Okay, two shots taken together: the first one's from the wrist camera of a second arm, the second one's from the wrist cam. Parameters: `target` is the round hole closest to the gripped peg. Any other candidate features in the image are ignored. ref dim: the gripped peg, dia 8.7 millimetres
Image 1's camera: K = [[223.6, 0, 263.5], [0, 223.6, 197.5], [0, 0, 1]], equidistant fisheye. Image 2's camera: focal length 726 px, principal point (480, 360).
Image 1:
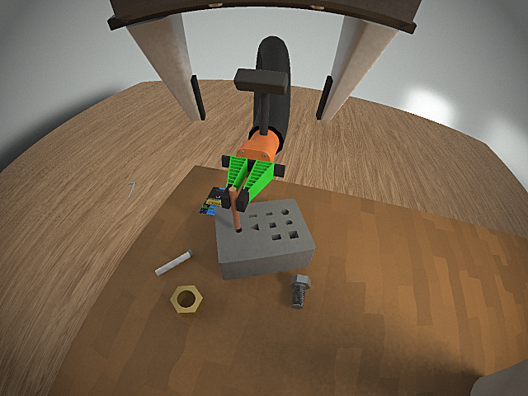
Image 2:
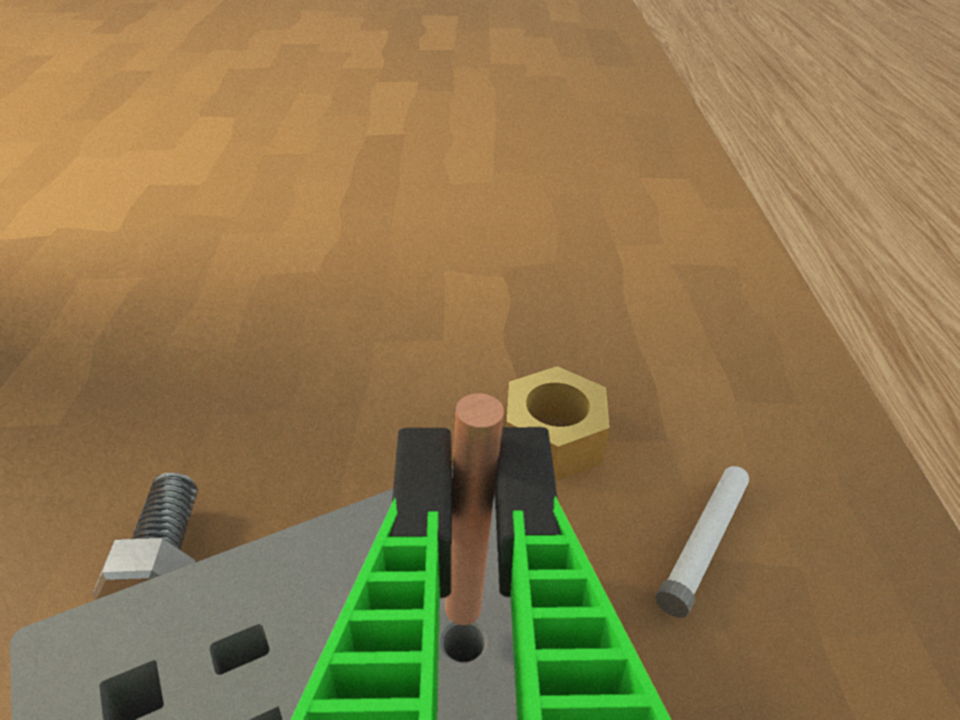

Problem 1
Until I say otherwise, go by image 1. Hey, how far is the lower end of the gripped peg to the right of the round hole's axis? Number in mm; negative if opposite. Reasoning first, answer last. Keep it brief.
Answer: Lower end at (237, 227), round hole at (238, 229)
Gap along the axis ≈ 9.1 mm
Pushed straight in, it lands at (237, 231)
Its miss has a component of 0.8 px to the left
Scale that way ≈ 0.71 px/mm
Offset = 0.8 / 0.71 = 1.1 mm
So: -1.1

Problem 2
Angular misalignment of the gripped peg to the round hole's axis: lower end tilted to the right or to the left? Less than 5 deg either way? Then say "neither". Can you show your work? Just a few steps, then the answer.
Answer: Lower end at (237, 227)
50 mm back along its center line: (233, 199)
If it were straight, that would be at (235, 200)
The difference has a component of 1.8 px to the left
At about 0.82 px/mm, that's 1.8 / 0.82 = 2.2 mm
Its upper end leans asin(2.2 / 50) = 3° that way, so its lower end points to the right
So: neither

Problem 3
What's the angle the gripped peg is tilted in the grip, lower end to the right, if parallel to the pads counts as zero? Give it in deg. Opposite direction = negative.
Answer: +3

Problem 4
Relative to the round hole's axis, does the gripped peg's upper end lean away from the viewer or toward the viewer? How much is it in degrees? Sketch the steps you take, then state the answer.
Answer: If it were straight, the gripped peg would be seen about 40° from end-on
It's seen about 42° from end-on
Its upper end leans 42 - 40 = 2° away from the viewer, so its lower end points toward the viewer
So: 2 deg away

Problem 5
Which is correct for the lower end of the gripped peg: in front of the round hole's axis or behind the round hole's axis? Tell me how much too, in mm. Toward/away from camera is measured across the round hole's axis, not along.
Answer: 3.2 mm in front

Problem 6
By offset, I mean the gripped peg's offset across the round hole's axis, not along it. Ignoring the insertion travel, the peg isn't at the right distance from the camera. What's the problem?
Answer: It's too close to the camera.
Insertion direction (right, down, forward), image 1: [-0.04, 0.74, 0.67]
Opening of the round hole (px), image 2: (463, 641)
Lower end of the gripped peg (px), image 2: (463, 608)
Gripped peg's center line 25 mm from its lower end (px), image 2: (468, 547)
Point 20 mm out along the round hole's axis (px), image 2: (463, 596)
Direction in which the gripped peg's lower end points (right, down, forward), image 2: [-0.06, 0.76, 0.65]
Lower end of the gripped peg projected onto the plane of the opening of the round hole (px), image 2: (463, 628)

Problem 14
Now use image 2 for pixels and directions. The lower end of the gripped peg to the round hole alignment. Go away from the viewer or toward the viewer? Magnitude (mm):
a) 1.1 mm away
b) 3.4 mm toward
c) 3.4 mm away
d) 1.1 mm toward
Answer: b

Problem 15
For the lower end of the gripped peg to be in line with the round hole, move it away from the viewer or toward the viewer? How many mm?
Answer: 3.4 mm toward

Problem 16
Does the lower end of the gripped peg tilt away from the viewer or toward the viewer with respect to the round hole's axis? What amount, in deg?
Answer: 0 deg
